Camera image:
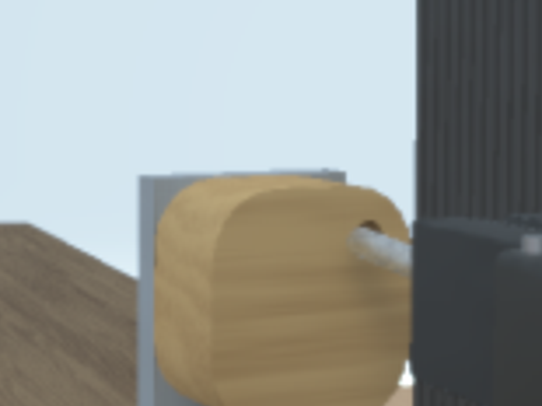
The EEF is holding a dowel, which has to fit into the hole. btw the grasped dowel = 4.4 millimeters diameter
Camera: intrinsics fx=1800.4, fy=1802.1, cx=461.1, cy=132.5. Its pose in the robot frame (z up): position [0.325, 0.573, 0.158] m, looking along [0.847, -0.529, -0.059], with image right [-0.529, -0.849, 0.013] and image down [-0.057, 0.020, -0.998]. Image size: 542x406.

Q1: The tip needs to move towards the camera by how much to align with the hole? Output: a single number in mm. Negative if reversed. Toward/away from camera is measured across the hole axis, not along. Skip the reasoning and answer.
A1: -5.5
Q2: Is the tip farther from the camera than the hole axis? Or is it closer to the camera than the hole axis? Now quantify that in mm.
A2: 5.5 mm closer
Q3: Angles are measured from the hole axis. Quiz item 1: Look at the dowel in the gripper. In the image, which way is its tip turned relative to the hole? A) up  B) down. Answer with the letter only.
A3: A
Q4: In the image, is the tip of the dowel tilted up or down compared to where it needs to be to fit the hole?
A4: up
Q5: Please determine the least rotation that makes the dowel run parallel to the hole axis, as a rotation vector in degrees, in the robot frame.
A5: [0, 2, 7]
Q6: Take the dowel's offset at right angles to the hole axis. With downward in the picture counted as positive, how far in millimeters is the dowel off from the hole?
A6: +1.2 mm
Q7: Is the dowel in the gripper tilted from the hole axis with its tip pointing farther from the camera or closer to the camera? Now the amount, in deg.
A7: 6° farther
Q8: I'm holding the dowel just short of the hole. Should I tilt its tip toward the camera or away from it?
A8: Toward the camera.
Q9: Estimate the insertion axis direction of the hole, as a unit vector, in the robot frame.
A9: [1.00, 0.00, 0.00]
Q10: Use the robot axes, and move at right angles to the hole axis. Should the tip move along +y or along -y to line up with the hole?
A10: -y
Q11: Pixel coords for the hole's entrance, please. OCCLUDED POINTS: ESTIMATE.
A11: (369, 235)
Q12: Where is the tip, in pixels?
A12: (358, 241)
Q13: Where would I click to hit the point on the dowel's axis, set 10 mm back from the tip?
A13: (384, 251)
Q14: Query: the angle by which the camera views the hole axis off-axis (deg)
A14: 30
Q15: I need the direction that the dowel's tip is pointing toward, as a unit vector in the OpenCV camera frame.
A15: [-0.42, -0.09, 0.90]
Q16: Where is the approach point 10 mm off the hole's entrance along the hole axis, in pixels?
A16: (401, 242)
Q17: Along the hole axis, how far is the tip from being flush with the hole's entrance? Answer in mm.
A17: 7.0 mm
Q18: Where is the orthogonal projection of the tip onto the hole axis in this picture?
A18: (391, 240)
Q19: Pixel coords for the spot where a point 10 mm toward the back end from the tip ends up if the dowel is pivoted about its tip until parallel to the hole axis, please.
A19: (391, 248)
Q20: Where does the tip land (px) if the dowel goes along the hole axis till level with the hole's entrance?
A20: (337, 236)
